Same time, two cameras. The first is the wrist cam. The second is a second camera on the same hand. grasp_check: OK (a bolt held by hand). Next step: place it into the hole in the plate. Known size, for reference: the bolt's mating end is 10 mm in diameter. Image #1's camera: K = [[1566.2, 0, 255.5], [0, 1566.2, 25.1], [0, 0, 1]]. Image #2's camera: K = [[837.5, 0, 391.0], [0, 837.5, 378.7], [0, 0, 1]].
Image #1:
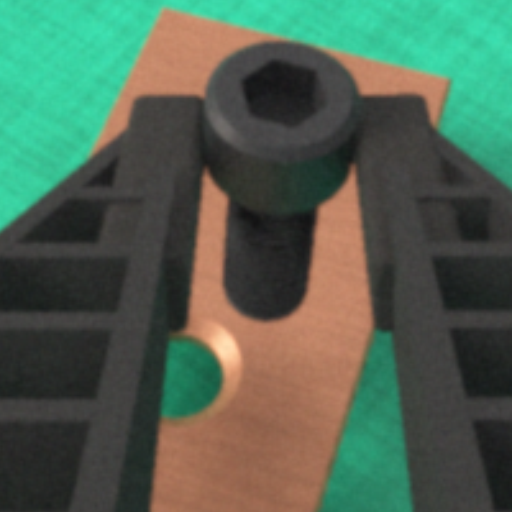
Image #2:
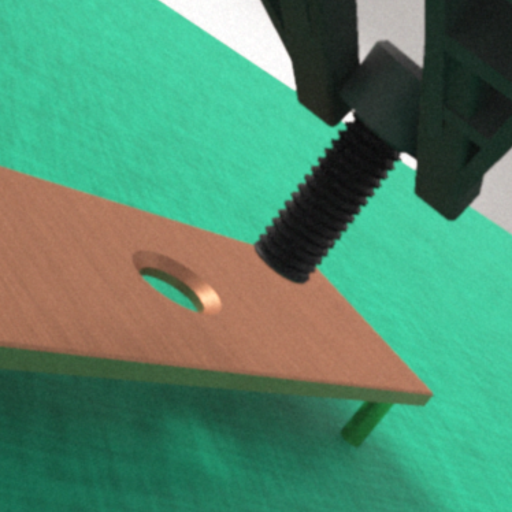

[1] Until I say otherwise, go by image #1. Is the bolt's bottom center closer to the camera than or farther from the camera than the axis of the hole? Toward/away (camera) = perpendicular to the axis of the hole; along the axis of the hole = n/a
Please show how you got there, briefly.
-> Image #1: bottom at [264, 286], hole at [177, 368]
Image #2: bottom at [279, 264], hole at [177, 282]
Let g be the gap along the axis, d the offset away from image #1's camera, and s the offset to the right in image #1
s ≈ 10.2 mm
In image #1 it looks 8.5 mm out along the axis: 0.5 g + 0.87 d - 0.05 s = 8.5
In image #2 it looks 10.6 mm out along the axis: 0.93 g + 0.33 d - 0.15 s = 10.6
Solving: g = 11.8 mm, d = 3.6 mm
Answer: Farther
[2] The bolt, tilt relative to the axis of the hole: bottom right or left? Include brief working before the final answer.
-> Bottom at [264, 286]
30 mm back along its center line: [280, 122]
If it were straight, that would be at [270, 122]
The difference has a component of 10.1 px right
At about 10.0 px/mm, that's 10.1 / 10.0 = 1.0 mm
Its upper end leans asin(1.0 / 30) = 2° that way, so its bottom points left
Answer: Left
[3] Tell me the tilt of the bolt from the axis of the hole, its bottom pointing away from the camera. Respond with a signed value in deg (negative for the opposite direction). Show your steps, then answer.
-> Bottom at [264, 286]
30 mm back along its center line: [280, 122]
If it were straight, that would be at [270, 122]
The difference has a component of 0.2 px closer to the camera
At about 7.84 px/mm, that's 0.2 / 7.84 = 0.0 mm
Its upper end leans asin(0.0 / 30) = 0° that way
Answer: 0
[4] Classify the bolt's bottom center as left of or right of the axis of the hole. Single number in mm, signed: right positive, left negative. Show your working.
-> Bottom at [264, 286], hole at [177, 368]
Gap along the axis ≈ 11.7 mm
Pushed straight in, it lands at [262, 340]
Its miss has a component of 85.9 px right
Scale that way ≈ 8.42 px/mm
Offset = 85.9 / 8.42 = 10.2 mm
Answer: +10.2
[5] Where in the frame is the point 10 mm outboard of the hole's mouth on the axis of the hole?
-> [175, 323]
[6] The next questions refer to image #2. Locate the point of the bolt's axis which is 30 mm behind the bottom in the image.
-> [404, 100]
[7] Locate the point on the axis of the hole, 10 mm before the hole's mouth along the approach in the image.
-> [212, 229]
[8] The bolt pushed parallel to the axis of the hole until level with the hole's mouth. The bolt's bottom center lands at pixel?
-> [237, 323]
